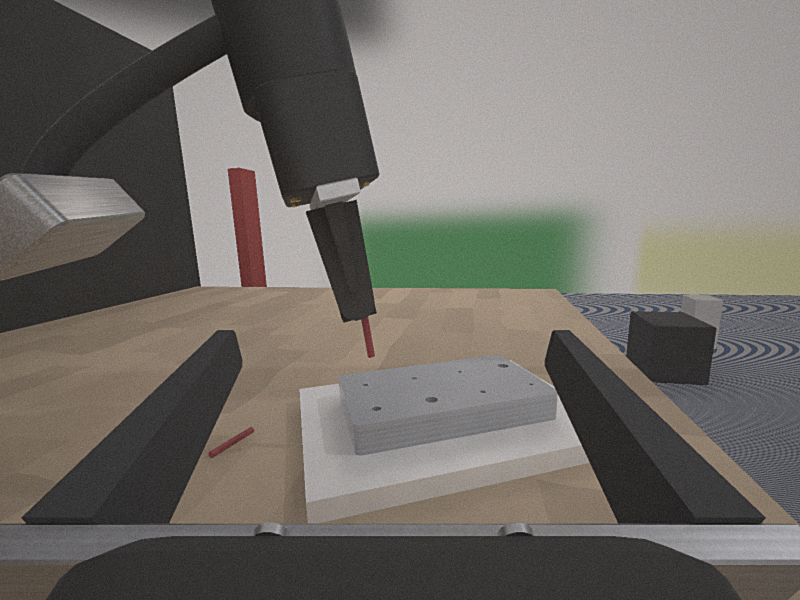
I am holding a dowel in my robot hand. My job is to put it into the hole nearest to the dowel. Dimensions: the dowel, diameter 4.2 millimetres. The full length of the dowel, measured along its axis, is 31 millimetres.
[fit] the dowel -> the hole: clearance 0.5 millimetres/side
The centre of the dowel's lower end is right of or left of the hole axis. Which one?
Left
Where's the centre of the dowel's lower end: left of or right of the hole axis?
Left
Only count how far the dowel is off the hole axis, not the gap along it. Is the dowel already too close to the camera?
No
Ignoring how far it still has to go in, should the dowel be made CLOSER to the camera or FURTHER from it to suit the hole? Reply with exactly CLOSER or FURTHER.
CLOSER
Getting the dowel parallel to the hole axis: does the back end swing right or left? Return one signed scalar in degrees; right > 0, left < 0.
7
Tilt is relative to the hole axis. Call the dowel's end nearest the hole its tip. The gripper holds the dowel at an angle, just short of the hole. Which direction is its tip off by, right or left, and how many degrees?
Right, 7 degrees
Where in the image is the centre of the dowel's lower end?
(371, 356)
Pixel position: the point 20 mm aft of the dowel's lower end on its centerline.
(365, 322)
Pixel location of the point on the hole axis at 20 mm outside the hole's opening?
(374, 375)
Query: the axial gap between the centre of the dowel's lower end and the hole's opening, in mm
29.2 mm
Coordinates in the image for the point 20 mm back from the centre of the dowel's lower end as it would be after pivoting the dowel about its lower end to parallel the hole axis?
(369, 321)
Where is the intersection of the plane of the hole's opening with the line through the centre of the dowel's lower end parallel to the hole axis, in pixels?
(373, 404)
